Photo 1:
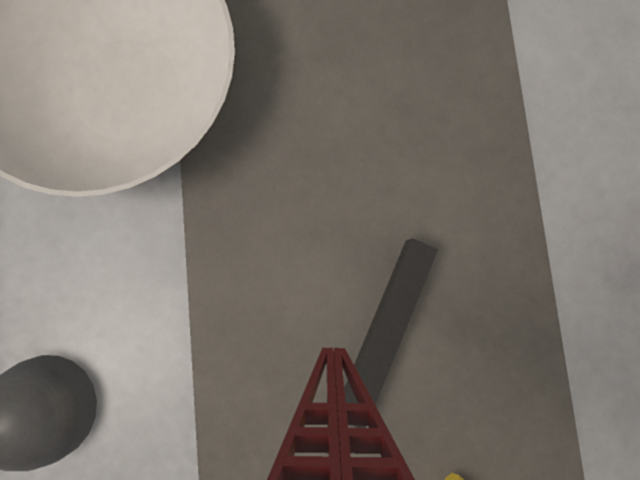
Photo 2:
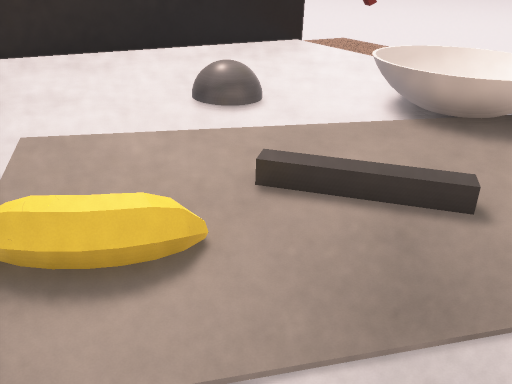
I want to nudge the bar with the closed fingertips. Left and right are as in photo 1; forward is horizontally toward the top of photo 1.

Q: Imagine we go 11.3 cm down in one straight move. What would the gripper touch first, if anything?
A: The table
